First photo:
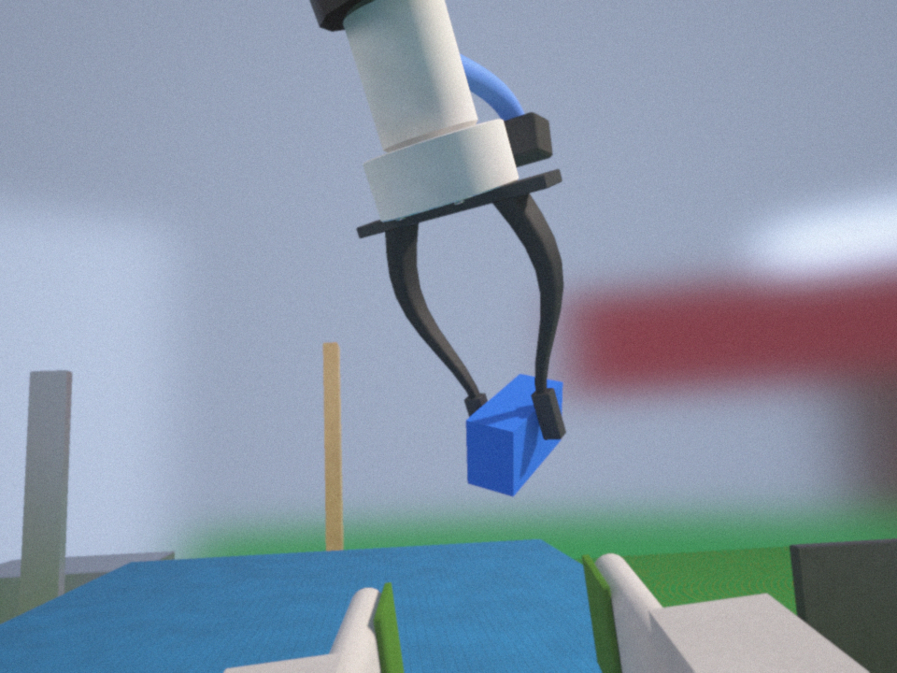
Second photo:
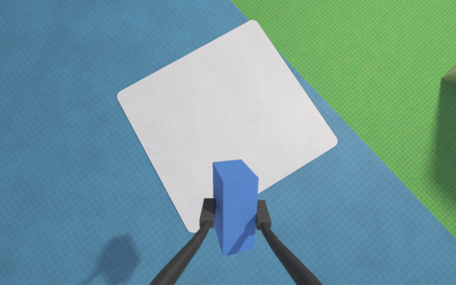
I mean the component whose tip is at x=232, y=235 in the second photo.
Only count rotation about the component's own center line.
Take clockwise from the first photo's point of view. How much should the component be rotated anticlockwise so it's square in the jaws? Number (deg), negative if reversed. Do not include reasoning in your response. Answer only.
16

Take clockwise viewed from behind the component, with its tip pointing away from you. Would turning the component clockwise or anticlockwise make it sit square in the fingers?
Clockwise

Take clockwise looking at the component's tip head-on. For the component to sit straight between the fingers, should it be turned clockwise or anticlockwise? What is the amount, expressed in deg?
Anticlockwise, 16°
